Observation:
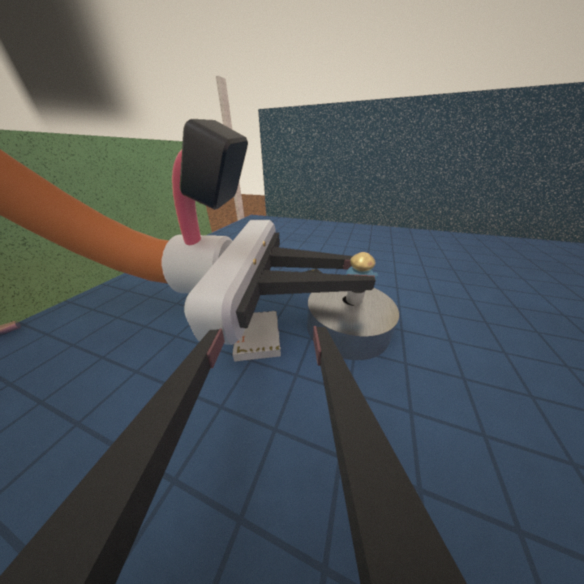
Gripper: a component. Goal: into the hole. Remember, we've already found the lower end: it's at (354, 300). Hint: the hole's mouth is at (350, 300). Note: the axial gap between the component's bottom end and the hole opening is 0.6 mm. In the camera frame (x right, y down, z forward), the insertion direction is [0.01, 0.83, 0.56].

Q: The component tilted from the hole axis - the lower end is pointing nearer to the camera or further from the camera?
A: further
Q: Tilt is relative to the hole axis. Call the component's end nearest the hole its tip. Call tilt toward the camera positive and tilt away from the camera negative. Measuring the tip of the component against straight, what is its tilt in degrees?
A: -4°
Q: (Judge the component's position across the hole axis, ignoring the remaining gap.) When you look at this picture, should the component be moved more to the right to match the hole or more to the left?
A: left
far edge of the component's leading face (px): (355, 295)
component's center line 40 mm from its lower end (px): (362, 264)
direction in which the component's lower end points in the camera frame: [0.02, 0.79, 0.61]
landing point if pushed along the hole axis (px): (354, 300)
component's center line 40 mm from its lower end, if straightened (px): (361, 263)
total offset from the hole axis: 3.1 mm
